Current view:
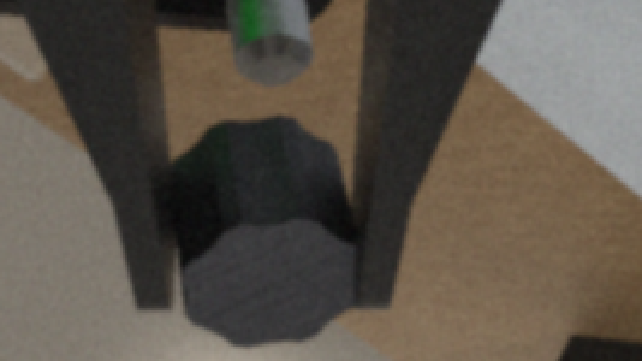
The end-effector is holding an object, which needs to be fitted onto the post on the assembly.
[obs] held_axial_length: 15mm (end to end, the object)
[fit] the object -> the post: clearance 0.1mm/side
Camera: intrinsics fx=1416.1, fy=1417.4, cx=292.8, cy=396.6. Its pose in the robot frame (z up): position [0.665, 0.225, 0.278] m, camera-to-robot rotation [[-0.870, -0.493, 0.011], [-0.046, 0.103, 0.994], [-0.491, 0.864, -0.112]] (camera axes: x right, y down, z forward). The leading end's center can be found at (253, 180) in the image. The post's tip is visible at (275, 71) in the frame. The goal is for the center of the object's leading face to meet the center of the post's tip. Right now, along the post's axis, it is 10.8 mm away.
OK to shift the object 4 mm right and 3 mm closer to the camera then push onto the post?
Not yet. Swing the object's back end 2° left and 15° farther from the camera, pivoting on its leading end. Then make that move, and guide it straight on.
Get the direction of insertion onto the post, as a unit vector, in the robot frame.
[0.56, 0.29, -0.78]
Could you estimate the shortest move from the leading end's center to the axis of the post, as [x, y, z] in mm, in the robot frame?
[-2.3, -3.4, -2.9]
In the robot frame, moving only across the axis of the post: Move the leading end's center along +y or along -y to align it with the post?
-y
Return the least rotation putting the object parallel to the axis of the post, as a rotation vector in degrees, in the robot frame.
[-13, 1, -9]
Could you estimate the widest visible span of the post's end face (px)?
51 px
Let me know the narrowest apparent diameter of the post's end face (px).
30 px
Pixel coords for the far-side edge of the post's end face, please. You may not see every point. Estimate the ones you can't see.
(277, 85)
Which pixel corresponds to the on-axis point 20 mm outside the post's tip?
(299, 238)
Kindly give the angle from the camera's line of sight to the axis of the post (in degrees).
55°
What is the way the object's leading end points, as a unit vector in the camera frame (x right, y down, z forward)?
[-0.14, -0.78, 0.61]
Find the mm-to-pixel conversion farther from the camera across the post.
5.6
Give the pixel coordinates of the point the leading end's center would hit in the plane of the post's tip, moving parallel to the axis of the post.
(242, 94)
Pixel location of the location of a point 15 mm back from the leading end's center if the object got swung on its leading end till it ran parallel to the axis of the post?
(270, 309)
